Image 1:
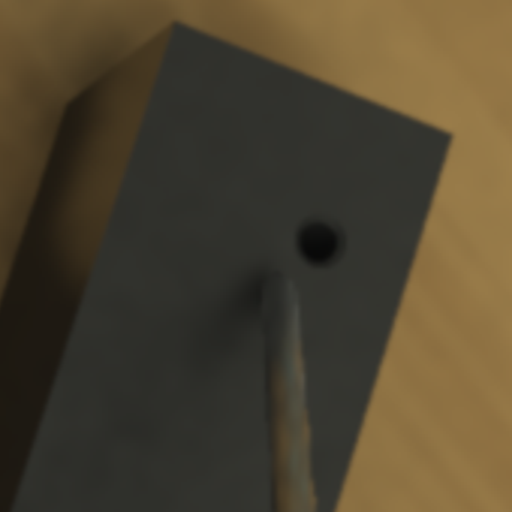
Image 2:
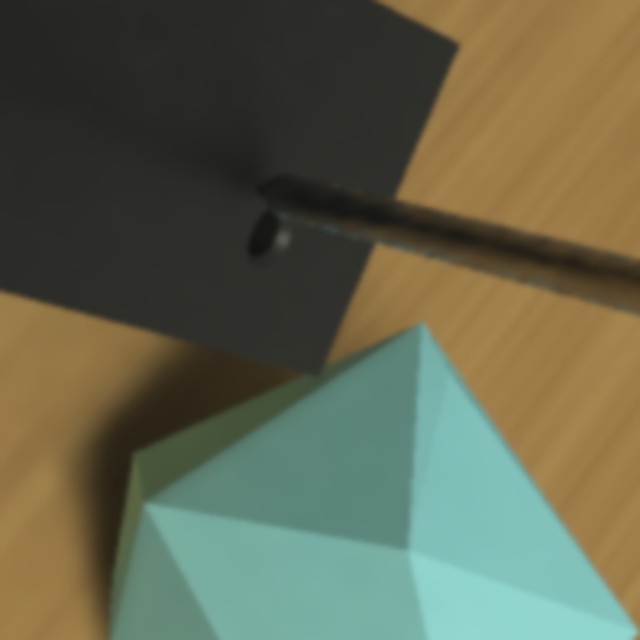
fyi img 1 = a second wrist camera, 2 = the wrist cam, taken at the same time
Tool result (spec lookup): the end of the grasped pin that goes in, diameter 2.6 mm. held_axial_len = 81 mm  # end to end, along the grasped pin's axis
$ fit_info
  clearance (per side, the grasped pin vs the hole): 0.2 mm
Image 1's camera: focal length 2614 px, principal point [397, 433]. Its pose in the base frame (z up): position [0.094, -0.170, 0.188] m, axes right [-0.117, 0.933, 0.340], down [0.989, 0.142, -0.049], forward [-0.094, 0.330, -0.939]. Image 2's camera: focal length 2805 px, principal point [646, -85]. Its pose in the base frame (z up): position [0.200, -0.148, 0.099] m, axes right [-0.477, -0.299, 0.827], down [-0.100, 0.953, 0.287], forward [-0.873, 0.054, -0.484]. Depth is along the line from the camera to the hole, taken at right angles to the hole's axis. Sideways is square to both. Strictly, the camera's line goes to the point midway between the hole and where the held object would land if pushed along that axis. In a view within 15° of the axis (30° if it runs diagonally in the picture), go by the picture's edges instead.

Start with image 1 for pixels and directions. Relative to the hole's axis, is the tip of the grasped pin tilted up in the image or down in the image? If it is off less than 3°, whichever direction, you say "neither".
up
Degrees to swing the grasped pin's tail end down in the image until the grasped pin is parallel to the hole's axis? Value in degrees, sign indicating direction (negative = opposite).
-19.7
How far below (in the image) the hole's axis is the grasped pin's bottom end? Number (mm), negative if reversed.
1.2
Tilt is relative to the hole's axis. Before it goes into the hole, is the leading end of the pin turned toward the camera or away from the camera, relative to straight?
away
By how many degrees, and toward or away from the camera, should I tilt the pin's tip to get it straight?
24.5 degrees, toward the camera.
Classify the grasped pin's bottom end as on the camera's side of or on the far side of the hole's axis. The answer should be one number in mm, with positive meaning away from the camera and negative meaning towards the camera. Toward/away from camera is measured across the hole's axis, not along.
-4.1
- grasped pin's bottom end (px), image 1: [277, 274]
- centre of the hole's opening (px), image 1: [320, 241]
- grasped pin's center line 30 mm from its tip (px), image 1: [288, 443]
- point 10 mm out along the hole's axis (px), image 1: [365, 224]
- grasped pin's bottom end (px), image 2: [258, 188]
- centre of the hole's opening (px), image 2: [270, 236]
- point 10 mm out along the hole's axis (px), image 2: [401, 295]
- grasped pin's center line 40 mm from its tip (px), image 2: [612, 280]
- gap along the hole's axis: 0.2 mm
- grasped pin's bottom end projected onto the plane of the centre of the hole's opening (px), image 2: [255, 186]
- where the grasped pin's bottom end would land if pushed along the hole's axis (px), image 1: [276, 274]
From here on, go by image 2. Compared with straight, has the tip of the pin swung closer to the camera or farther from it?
farther
